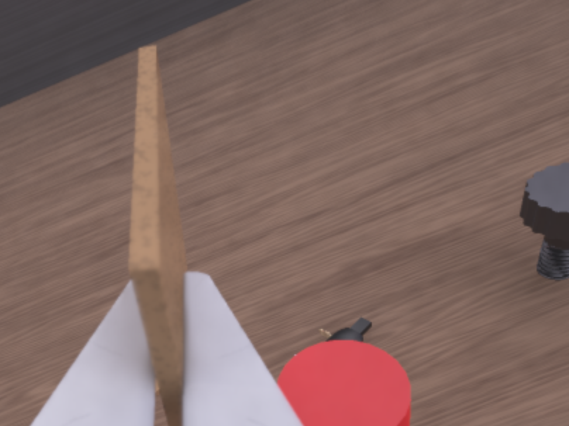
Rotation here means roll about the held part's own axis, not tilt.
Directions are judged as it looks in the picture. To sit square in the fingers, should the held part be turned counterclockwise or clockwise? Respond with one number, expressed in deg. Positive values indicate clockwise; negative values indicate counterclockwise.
8
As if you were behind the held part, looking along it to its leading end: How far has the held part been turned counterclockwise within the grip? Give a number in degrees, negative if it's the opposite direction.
8
